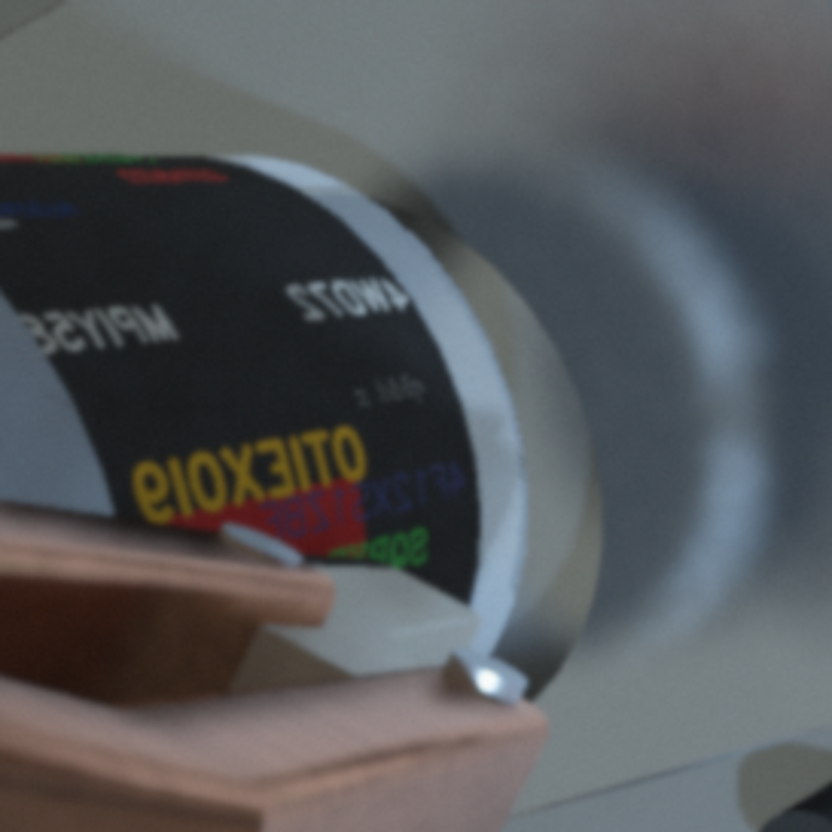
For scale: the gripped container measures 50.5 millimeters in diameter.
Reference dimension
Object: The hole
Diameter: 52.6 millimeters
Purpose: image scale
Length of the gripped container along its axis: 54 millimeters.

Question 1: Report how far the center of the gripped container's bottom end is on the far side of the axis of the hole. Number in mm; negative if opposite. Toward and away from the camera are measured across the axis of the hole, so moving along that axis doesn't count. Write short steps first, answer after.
Leading end at (292, 458), hole at (363, 481)
Gap along the axis ≈ 13.7 mm
Pushed straight in, it lands at (399, 437)
Its miss has a component of 47.4 px towards the camera
Scale that way ≈ 8.47 px/mm
Offset = 47.4 / 8.47 = 5.6 mm
Answer: -5.6
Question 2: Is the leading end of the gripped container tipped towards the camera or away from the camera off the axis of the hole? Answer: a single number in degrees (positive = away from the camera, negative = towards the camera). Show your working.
If it were straight, the gripped container would be seen about 43° from end-on
It's seen about 43° from end-on
Its tail end leans 43 - 43 = 0°
Answer: 0
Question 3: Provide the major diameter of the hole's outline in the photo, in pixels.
570 px
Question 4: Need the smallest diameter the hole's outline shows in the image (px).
434 px
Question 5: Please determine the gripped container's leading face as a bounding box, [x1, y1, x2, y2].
[80, 183, 521, 715]
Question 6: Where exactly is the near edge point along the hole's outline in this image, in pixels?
(589, 434)
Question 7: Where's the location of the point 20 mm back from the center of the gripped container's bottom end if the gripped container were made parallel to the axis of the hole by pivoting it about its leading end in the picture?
(105, 495)
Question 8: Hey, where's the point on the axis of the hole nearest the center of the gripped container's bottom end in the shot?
(255, 505)
